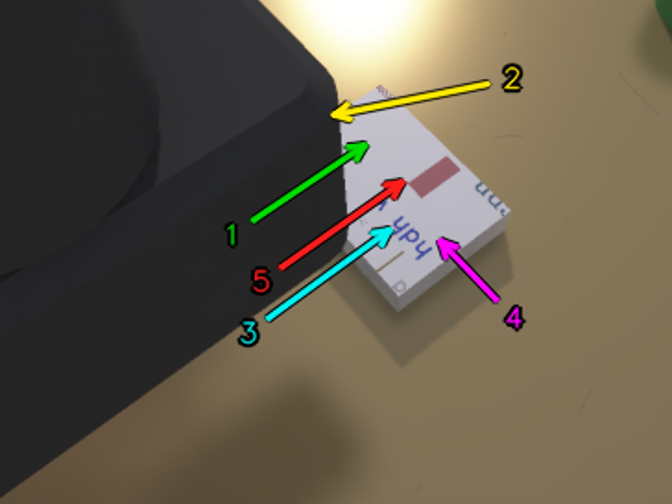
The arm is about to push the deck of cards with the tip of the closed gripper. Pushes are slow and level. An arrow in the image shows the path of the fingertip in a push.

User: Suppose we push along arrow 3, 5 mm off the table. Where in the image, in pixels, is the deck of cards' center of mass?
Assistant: (389, 191)

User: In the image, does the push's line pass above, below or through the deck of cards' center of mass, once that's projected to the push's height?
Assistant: Below it

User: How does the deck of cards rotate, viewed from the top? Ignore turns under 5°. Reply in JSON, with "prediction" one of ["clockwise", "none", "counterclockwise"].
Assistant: {"prediction": "counterclockwise"}
